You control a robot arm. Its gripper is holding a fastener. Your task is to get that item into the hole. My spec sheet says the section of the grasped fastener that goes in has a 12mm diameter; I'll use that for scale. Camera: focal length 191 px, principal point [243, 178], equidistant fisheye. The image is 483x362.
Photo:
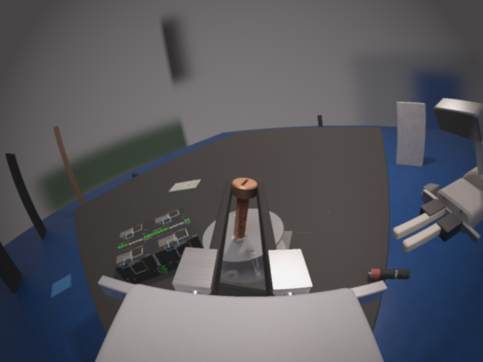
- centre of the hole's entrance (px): [239, 237]
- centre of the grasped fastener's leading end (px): [239, 235]
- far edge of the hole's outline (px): [238, 234]
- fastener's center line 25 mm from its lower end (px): [241, 214]
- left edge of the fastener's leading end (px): [233, 235]
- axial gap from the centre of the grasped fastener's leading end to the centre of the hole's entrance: 3 mm
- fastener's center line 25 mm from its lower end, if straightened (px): [233, 215]
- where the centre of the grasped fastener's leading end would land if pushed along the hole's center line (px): [239, 237]
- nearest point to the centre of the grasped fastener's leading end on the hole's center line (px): [238, 235]

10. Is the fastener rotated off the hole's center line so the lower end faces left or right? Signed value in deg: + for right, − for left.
-17
